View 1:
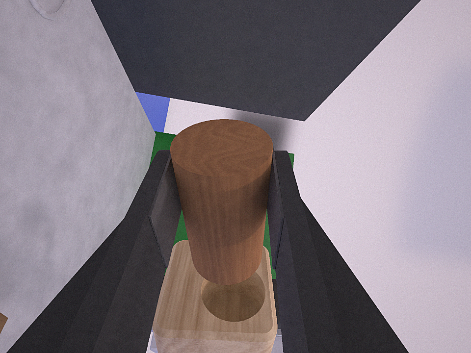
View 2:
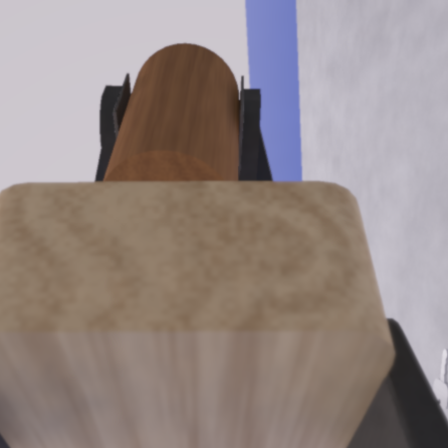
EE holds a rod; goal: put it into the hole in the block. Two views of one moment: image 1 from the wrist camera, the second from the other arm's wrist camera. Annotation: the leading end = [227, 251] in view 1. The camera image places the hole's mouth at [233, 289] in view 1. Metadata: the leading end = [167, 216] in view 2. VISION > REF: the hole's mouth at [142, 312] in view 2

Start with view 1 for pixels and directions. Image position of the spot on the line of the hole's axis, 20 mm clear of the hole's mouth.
[236, 259]

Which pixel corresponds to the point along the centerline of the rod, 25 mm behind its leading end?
[224, 208]

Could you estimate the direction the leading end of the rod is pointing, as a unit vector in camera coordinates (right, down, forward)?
[0.01, 0.76, 0.65]

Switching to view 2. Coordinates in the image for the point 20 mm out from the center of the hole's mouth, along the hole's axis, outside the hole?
[147, 231]

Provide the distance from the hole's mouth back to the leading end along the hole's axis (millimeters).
23.4

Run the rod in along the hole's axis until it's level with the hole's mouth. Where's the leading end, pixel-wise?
[163, 309]

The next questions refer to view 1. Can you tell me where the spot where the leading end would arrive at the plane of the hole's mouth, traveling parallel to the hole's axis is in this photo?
[224, 287]

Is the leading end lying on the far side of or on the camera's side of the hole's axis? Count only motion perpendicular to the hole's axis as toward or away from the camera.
Far side

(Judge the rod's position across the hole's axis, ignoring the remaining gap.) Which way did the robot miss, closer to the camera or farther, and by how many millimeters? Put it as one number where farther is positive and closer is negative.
+0.6 mm

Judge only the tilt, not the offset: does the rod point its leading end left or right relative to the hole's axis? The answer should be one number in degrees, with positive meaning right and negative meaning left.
3

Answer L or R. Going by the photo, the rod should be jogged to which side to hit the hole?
R

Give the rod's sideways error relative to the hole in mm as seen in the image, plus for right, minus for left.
-3.8 mm

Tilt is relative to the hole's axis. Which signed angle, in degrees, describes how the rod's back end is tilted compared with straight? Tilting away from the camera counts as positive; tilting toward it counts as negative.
-8°

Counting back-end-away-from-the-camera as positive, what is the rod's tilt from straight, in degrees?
-8 degrees
